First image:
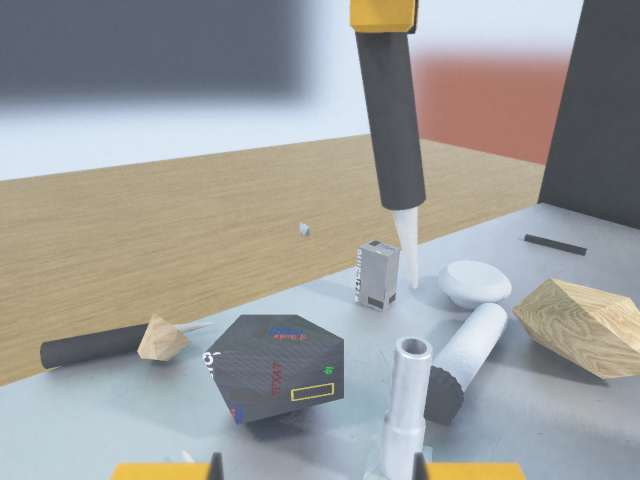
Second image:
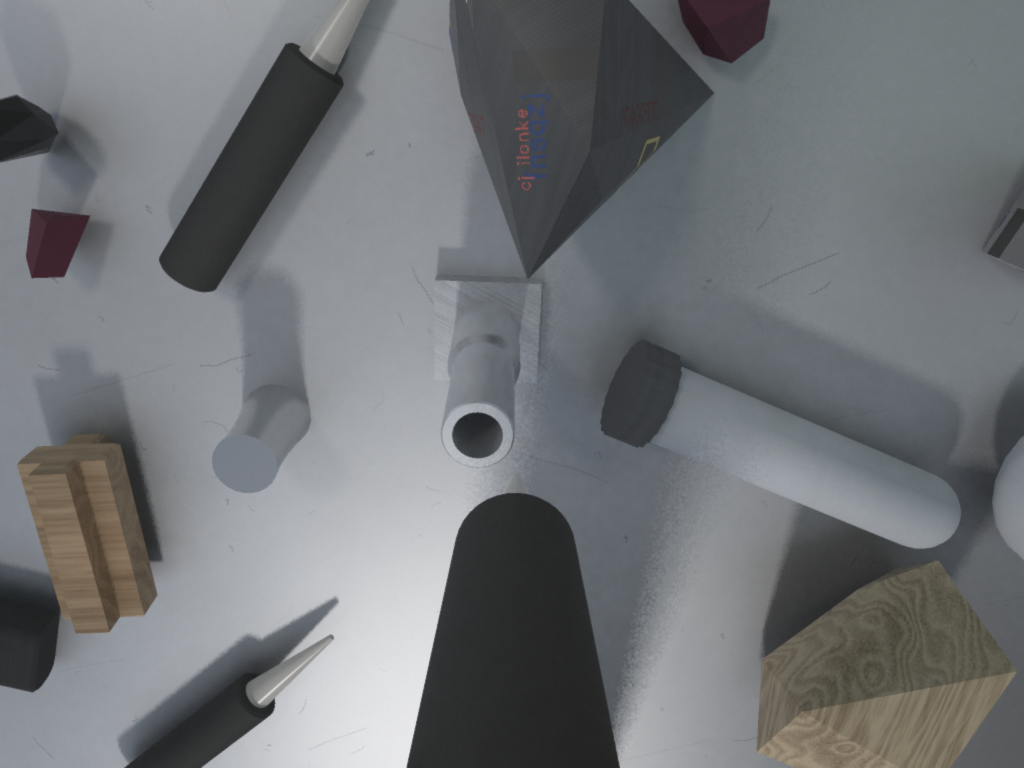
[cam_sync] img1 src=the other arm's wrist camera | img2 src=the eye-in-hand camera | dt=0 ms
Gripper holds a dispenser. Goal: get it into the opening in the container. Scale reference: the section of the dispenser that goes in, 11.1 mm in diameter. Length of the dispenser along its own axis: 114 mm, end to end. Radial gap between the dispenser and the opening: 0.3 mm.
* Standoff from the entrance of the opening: 25 mm
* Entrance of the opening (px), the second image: (477, 435)
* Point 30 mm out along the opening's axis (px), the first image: (421, 288)
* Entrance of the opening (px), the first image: (414, 346)
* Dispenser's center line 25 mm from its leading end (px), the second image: (515, 519)
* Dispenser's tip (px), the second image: (515, 478)
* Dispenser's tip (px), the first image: (415, 287)
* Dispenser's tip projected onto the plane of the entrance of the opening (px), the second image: (515, 425)
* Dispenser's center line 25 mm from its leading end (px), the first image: (408, 235)

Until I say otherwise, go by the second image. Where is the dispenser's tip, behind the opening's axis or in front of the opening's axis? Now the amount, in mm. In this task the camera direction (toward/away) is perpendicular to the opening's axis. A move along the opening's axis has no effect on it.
In front, 3 mm

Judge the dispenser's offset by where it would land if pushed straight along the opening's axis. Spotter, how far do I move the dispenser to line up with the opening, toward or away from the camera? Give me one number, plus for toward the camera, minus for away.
-3 mm

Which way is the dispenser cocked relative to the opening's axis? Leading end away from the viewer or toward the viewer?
Away

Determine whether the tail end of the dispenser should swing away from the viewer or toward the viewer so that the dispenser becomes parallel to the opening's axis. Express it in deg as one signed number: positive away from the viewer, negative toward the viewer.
13
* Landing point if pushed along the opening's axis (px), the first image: (409, 334)

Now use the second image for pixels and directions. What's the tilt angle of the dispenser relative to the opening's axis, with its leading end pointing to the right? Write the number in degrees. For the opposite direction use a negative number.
1
